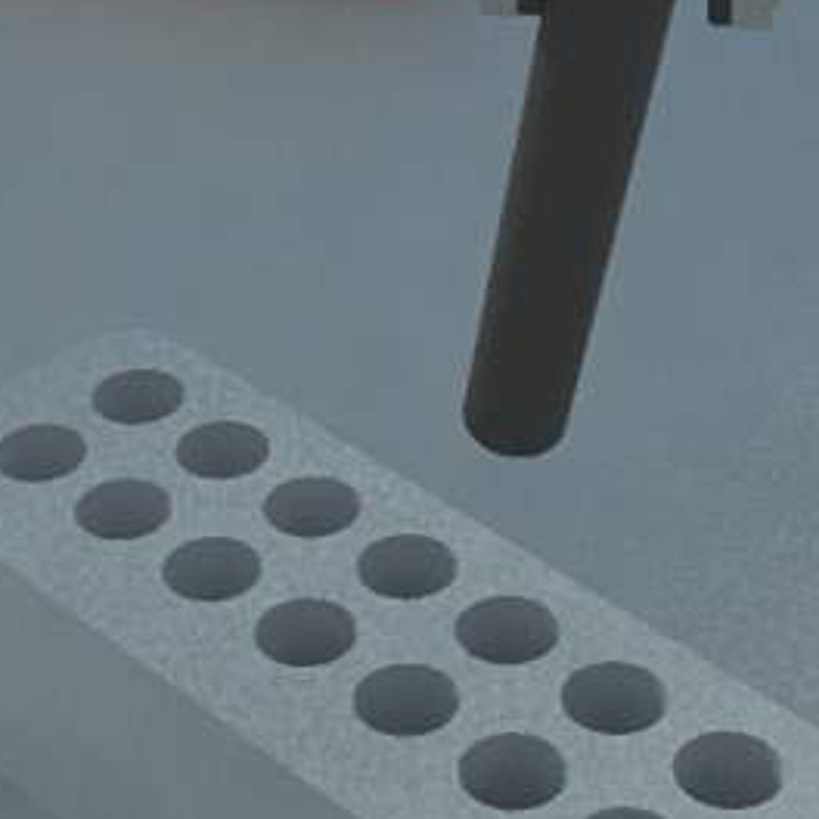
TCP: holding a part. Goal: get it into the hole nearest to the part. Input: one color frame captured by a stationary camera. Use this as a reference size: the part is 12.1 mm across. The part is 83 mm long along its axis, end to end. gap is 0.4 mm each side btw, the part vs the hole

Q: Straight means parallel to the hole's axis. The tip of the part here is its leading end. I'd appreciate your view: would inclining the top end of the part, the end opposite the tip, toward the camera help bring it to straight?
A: No
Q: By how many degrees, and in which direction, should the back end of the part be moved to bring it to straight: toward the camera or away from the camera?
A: 15°, away from the camera
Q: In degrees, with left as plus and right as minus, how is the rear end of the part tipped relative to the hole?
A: -7°
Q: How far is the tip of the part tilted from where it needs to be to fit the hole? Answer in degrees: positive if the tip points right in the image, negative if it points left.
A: -7°
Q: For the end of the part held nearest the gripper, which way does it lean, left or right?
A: right
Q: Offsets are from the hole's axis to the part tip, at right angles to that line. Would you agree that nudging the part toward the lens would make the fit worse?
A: No
